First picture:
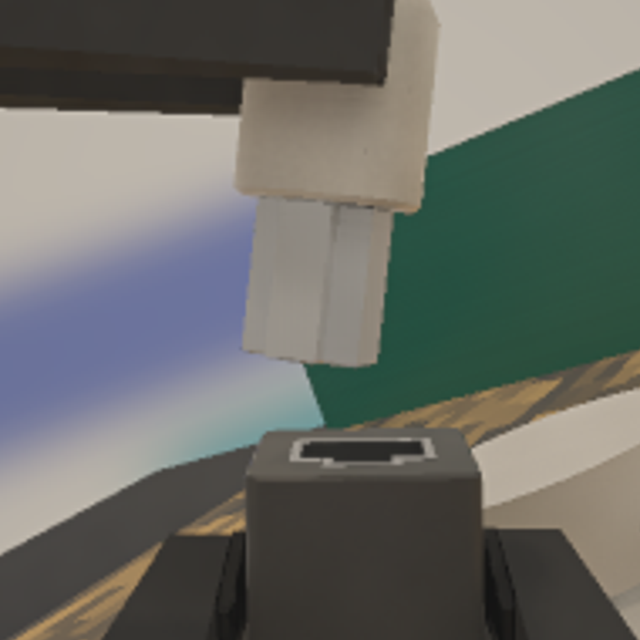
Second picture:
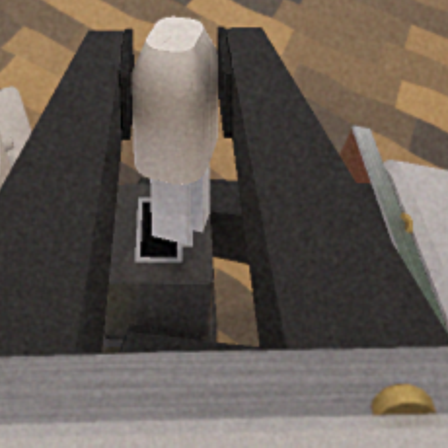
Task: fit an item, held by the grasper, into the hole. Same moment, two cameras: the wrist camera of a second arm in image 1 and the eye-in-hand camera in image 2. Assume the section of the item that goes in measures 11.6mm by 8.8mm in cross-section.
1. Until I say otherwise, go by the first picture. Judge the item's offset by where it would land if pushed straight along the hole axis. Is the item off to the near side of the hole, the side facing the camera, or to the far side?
near
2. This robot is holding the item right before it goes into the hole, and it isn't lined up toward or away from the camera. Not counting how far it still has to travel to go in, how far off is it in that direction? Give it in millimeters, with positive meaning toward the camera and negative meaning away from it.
+3 mm
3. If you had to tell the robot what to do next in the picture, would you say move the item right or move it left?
I'd say move it right.
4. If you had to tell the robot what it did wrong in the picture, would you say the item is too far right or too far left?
I'd say it's too far left.
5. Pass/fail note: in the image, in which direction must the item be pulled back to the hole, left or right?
Right
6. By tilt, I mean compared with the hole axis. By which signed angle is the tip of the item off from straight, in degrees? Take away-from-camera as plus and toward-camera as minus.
-2°
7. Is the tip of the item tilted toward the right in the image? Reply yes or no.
no
